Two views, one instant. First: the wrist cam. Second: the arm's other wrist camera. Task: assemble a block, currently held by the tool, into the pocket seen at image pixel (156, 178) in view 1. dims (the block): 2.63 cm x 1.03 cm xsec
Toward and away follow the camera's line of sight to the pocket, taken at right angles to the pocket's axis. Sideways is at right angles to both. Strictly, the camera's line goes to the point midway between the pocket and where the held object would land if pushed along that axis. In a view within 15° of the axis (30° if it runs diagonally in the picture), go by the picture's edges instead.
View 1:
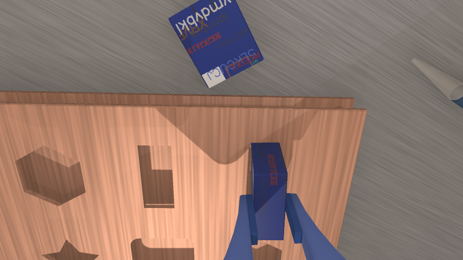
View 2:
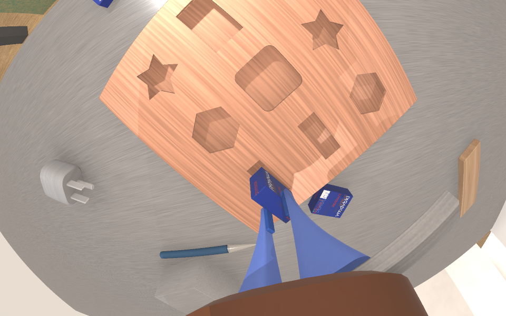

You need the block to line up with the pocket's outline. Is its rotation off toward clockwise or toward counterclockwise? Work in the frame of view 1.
It's off toward counterclockwise.

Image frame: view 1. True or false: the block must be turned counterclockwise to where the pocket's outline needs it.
False

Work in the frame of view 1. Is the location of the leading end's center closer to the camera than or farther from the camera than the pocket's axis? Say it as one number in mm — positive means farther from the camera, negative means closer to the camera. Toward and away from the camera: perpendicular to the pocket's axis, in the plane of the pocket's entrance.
-5

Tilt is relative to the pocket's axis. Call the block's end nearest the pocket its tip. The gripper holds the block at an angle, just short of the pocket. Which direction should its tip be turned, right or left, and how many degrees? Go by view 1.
Left, 2 degrees
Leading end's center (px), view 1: (264, 172)
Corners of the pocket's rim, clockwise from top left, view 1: (137, 145), (171, 145), (174, 208), (144, 207)
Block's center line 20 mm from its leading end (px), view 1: (269, 206)
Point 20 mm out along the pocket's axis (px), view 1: (145, 212)
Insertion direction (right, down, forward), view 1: [-0.03, -0.41, 0.91]
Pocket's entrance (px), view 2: (320, 137)
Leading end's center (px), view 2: (271, 185)
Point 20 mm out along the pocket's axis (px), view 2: (333, 150)
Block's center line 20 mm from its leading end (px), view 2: (276, 204)
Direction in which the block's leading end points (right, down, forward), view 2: [-0.06, -0.39, 0.92]
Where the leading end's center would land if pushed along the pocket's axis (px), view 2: (271, 184)
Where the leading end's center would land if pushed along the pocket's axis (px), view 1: (264, 172)

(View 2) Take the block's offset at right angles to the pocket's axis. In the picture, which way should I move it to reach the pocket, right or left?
right

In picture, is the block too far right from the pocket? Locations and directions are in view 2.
No
